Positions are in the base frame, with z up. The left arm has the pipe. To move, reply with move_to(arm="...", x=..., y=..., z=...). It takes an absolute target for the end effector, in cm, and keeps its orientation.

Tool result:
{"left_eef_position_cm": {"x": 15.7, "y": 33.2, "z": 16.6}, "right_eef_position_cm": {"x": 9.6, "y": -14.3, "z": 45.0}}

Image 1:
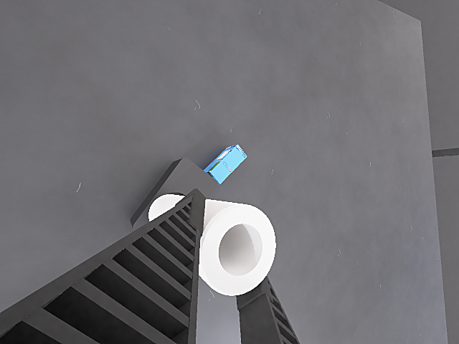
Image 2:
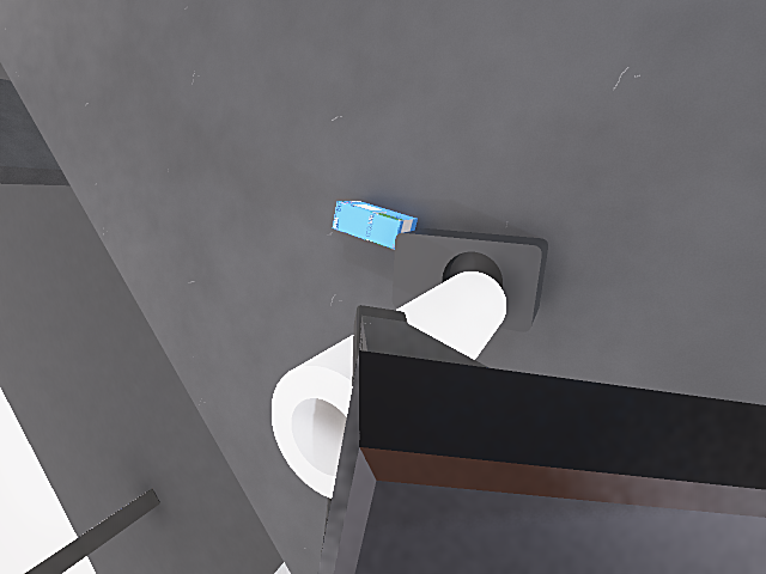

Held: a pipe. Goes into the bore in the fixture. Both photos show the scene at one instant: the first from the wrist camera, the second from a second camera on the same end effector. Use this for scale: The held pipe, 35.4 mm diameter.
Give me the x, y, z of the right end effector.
{"x": 9.6, "y": -14.3, "z": 45.0}

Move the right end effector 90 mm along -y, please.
move_to(arm="right", x=9.6, y=-23.3, z=45.0)
